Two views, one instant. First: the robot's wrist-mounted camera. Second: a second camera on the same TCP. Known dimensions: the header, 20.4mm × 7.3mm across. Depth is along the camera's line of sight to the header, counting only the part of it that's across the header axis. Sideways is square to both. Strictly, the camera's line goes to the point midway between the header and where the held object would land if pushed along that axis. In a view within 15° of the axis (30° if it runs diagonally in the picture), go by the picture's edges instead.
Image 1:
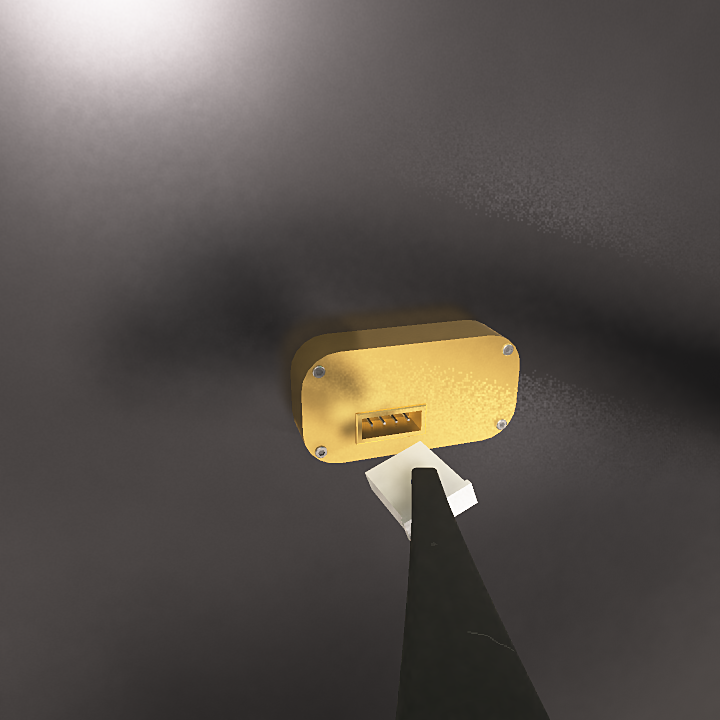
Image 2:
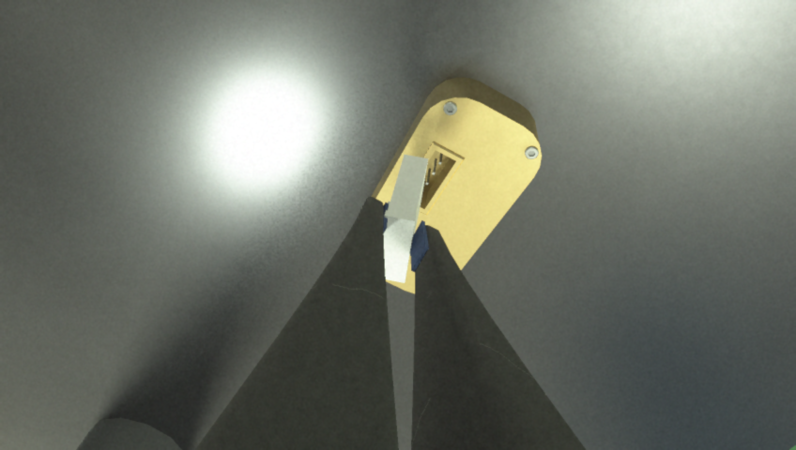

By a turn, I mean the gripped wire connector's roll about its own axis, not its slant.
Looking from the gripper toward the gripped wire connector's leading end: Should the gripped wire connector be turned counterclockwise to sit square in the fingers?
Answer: no
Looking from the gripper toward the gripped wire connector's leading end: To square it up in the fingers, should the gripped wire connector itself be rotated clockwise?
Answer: yes
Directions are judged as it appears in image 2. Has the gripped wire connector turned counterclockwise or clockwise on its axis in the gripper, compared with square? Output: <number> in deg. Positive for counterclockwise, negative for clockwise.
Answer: 20
